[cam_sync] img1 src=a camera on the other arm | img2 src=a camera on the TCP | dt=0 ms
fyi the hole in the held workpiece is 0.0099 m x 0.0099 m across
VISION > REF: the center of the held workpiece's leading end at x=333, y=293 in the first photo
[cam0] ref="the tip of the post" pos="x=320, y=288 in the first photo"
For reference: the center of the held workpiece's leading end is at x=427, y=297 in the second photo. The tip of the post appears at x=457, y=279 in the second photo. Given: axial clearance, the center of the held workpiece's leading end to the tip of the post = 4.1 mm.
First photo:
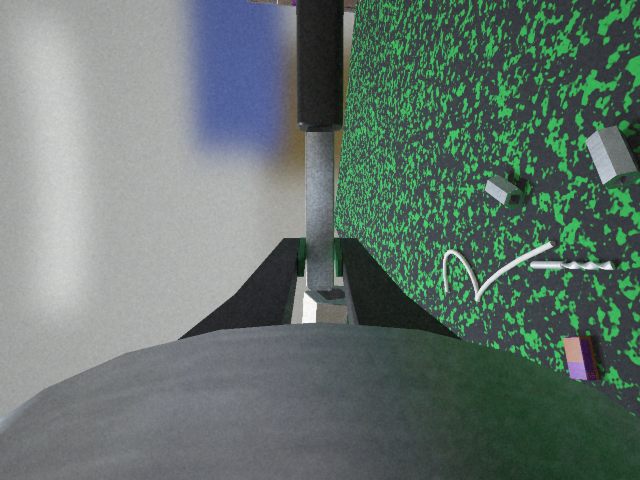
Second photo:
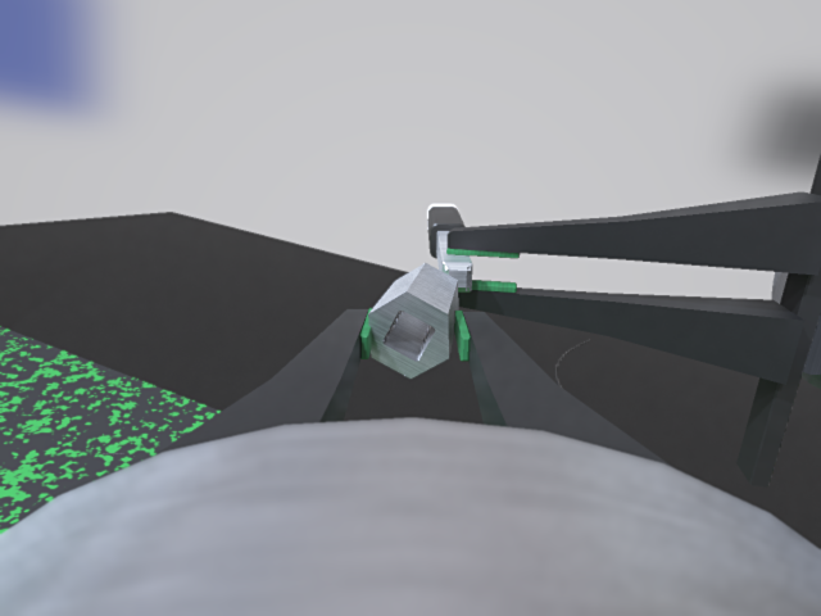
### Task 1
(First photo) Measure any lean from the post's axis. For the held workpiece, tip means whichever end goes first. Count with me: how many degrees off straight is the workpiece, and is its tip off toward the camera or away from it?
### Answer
8 degrees, toward the camera.

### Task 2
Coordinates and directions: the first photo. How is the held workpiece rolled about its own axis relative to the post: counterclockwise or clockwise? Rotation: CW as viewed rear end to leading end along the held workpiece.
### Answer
Clockwise

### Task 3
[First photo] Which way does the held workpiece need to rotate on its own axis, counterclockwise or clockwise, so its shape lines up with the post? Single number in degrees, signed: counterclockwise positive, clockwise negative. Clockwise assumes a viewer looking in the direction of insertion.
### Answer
26

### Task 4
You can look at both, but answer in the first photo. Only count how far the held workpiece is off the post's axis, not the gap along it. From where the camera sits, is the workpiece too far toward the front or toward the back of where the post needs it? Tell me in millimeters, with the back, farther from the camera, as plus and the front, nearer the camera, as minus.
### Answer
+9 mm

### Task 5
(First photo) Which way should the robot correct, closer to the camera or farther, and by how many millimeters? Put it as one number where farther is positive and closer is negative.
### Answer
-9 mm
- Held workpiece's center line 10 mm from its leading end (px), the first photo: x=331, y=318
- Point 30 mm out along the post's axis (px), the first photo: x=320, y=371
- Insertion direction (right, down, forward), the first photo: [0.00, -0.99, -0.10]
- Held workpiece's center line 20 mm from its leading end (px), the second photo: x=418, y=316
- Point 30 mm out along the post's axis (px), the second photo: x=465, y=312
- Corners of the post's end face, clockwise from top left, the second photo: x=445, y=266, x=470, y=267, x=469, y=291, x=444, y=290
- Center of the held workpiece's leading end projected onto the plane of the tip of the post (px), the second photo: x=426, y=293
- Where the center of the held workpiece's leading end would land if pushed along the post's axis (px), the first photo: x=333, y=283

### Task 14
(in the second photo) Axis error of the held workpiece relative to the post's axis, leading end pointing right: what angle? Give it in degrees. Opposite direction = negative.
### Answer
7
